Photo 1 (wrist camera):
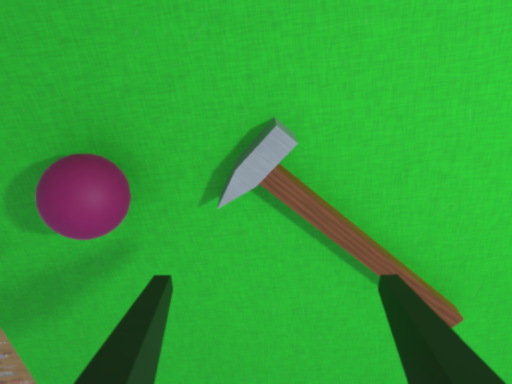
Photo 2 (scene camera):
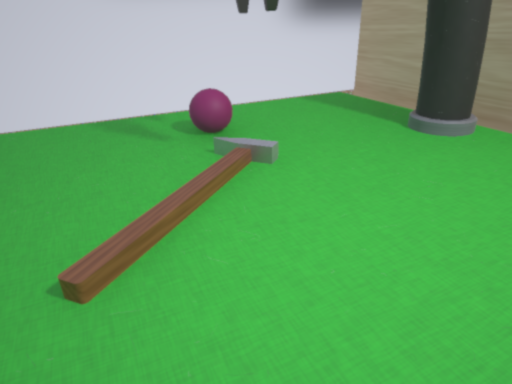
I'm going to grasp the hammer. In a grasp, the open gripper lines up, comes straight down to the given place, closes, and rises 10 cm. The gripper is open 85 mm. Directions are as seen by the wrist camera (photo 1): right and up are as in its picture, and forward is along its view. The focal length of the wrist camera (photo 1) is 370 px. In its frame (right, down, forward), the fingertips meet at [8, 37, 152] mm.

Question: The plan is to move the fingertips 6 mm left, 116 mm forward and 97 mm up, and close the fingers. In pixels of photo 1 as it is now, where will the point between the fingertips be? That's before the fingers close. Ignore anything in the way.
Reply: [258, 108]

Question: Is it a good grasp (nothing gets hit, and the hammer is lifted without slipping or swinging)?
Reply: No.

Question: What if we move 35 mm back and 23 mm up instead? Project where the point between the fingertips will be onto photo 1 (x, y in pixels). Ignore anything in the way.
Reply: [282, 236]

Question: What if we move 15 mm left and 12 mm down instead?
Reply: [240, 310]
